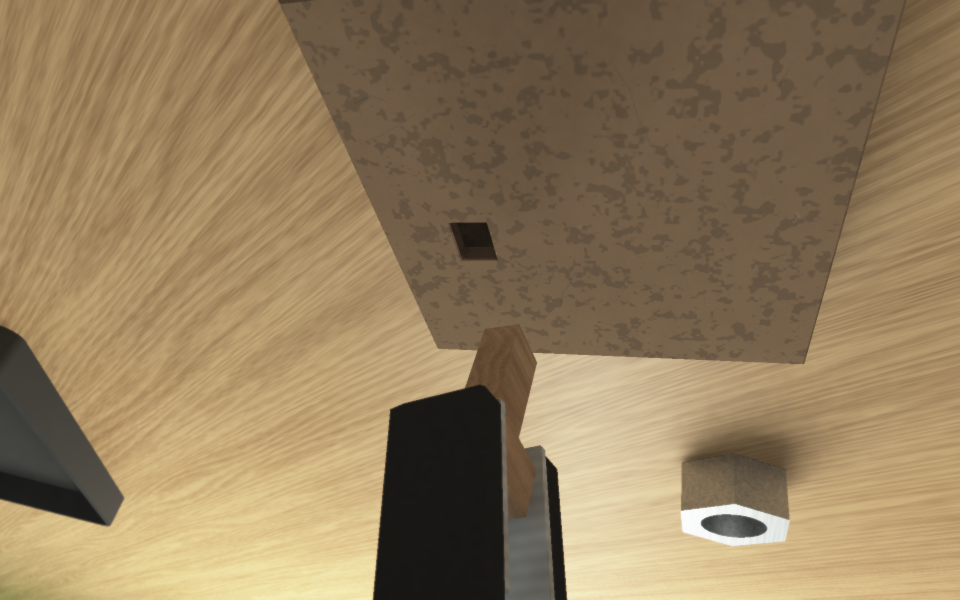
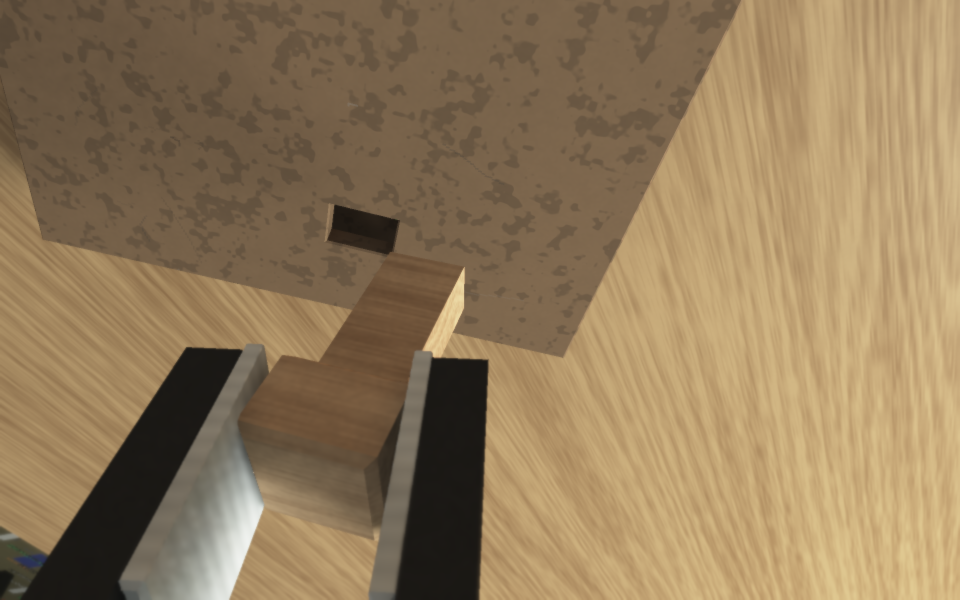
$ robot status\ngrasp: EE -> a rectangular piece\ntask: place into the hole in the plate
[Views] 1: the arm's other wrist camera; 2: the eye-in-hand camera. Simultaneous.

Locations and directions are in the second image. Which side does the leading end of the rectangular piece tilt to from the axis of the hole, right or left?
Right
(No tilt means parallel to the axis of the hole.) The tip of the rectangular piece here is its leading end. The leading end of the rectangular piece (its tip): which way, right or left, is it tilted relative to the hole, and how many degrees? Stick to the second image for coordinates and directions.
Right, 12°
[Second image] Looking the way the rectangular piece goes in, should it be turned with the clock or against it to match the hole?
With it
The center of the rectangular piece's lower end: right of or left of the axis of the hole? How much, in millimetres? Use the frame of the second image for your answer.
11 mm right
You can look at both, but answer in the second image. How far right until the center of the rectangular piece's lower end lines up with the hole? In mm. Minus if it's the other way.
-11
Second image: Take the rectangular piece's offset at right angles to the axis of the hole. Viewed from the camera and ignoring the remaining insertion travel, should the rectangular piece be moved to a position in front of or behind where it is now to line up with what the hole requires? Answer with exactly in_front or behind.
behind
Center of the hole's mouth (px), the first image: (473, 242)
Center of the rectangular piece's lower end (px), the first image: (511, 345)
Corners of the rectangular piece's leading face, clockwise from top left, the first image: (484, 328), (519, 324), (537, 362), (503, 366)
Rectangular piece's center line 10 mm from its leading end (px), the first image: (500, 383)
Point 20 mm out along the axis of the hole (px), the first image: (452, 322)
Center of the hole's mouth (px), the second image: (361, 231)
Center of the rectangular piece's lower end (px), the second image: (427, 280)
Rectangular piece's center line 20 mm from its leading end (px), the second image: (369, 385)
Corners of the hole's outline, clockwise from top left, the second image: (330, 204), (398, 221), (390, 256), (326, 241)
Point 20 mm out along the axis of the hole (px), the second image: (332, 319)
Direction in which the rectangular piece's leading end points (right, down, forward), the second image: [0.28, -0.63, 0.72]
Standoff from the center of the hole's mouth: 17 mm
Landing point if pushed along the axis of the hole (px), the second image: (442, 207)
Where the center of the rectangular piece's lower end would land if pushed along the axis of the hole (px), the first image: (523, 279)
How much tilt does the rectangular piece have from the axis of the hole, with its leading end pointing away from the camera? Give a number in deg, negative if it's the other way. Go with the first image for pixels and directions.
+11
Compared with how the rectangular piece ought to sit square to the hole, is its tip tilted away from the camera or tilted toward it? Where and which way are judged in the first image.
Away from the camera
